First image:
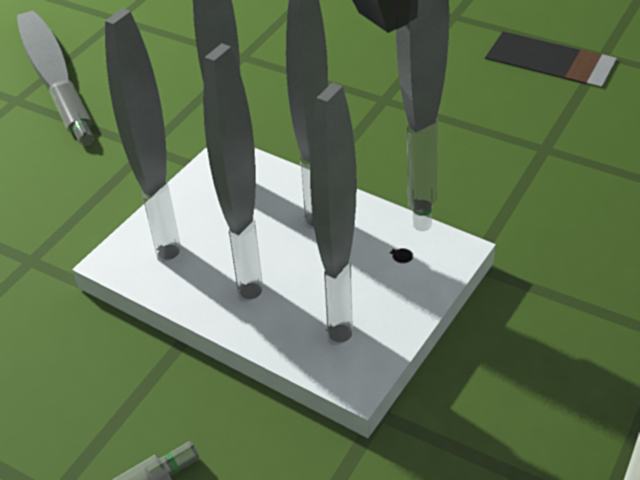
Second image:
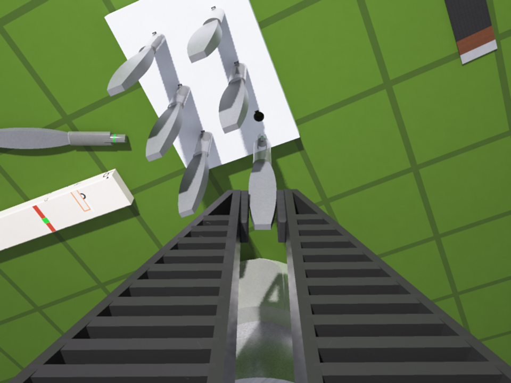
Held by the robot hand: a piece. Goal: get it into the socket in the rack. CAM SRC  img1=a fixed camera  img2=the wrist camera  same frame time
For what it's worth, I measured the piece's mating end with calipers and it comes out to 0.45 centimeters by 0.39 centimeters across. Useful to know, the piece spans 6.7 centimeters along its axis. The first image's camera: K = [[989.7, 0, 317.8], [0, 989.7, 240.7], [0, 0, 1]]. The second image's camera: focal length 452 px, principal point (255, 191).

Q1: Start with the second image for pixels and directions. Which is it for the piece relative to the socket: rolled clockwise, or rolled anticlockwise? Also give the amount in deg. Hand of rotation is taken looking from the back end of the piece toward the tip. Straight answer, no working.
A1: 21° clockwise
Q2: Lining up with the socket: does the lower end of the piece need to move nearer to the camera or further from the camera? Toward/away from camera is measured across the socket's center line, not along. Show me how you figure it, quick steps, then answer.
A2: The second image: tip at (262, 137), socket at (258, 116)
The first image: tip at (422, 225), socket at (402, 255)
Let g be the gap along the axis, d the offset away from the second image's camera, and s the offset to the right in the second image
s ≈ 1.3 mm
In the second image it looks 8.5 mm out along the axis: 0.38 g + 0.93 d - 0.01 s = 8.5
In the first image it looks 6.3 mm out along the axis: 0.69 g - 0.55 d + 0.46 s = 6.3
Solving: g = 11.7 mm, d = 4.4 mm
So: Nearer
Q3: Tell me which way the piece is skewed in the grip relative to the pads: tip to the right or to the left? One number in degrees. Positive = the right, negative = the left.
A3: 0
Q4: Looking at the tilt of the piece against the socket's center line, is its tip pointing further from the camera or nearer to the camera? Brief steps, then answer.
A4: If it were straight, the piece would be seen about 25° from end-on
It's seen about 22° from end-on
Its back end leans 25 - 22 = 3° nearer to the camera, so its tip points further from the camera
So: Further
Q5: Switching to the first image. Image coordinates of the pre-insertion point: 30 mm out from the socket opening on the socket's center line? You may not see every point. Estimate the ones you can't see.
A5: (405, 148)
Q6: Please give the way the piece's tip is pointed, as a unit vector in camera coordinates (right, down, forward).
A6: [0.07, 0.73, 0.68]
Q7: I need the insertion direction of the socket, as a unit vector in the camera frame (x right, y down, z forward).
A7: [0.04, 0.70, 0.71]
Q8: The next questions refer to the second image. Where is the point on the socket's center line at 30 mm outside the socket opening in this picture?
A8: (258, 147)
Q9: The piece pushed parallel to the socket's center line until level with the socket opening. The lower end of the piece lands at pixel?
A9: (262, 126)
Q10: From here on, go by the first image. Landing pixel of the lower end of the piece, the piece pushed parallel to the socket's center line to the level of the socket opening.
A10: (420, 264)
